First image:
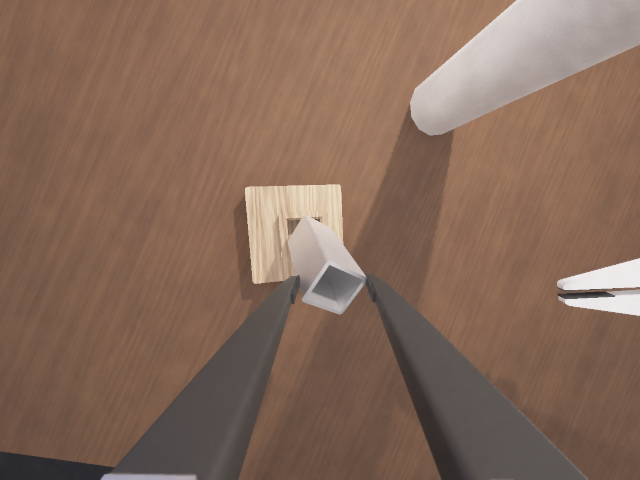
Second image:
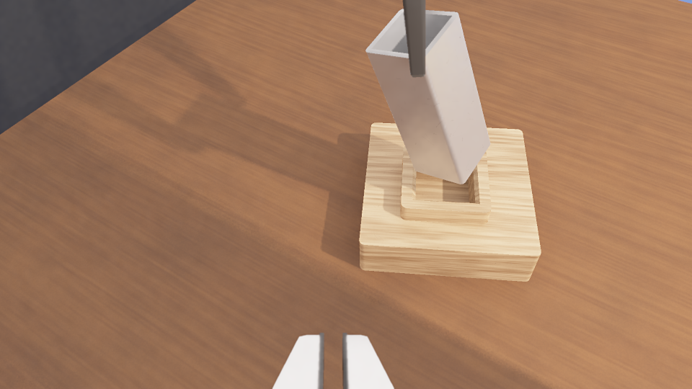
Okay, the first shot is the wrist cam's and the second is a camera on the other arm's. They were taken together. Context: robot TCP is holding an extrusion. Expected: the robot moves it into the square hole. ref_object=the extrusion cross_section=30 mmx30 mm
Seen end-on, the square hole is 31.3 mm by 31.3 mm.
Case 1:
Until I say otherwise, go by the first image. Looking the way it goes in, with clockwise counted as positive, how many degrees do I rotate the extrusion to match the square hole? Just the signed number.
-31

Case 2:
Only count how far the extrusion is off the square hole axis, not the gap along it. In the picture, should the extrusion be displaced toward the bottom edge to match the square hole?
Yes

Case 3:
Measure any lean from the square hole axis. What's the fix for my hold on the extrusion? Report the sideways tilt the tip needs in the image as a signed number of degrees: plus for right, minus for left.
2°

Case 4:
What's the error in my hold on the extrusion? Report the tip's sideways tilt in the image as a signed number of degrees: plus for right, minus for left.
-2°

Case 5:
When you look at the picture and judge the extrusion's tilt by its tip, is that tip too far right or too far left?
The tip is too far left.

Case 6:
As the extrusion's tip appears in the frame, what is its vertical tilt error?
Tip tilted up

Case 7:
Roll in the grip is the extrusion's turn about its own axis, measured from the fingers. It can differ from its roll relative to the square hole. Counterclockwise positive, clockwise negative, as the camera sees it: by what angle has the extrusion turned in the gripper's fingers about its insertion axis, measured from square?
-35°

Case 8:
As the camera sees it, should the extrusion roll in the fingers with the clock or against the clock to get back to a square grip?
against the clock

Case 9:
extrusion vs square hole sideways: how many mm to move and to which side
1.7 mm, left

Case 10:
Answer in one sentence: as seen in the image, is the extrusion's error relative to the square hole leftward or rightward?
Its error is rightward.

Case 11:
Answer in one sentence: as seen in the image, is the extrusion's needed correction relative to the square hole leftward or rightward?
Its needed correction is leftward.
